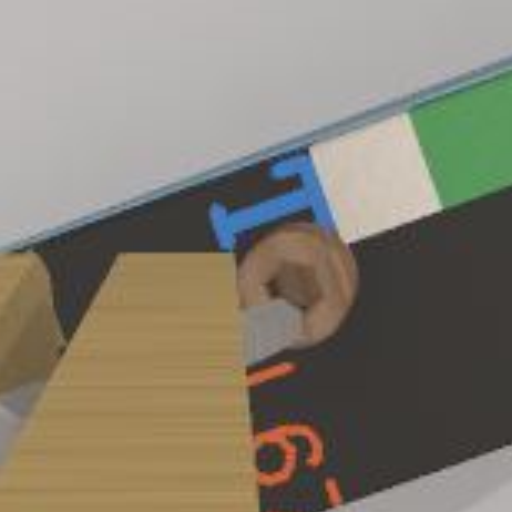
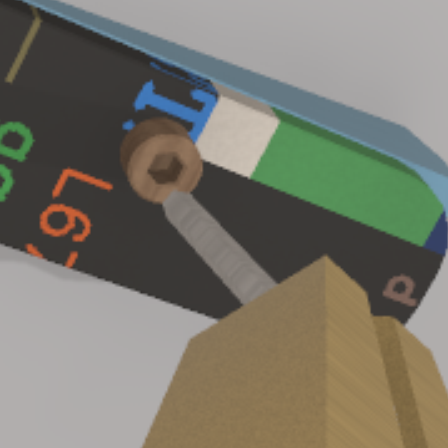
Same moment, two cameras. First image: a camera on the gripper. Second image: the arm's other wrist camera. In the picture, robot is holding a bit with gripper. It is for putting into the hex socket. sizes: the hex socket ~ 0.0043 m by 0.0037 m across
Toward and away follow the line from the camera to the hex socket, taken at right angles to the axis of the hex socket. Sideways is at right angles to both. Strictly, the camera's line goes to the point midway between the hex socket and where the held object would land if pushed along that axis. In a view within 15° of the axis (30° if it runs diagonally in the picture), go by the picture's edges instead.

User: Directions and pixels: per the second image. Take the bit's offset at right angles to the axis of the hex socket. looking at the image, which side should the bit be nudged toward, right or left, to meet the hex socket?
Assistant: right

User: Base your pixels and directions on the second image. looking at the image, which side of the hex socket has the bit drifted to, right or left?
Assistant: left

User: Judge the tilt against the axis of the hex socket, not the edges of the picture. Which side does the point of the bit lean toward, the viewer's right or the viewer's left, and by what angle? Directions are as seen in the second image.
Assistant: The viewer's left, 6°

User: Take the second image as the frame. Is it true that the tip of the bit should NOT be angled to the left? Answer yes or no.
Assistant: yes

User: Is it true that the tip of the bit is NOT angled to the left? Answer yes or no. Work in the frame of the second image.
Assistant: no

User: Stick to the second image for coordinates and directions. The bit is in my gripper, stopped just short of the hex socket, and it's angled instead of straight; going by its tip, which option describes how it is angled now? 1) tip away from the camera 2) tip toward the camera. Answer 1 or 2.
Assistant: 1

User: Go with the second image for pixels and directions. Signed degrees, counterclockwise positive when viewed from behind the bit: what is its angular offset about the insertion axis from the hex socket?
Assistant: -19
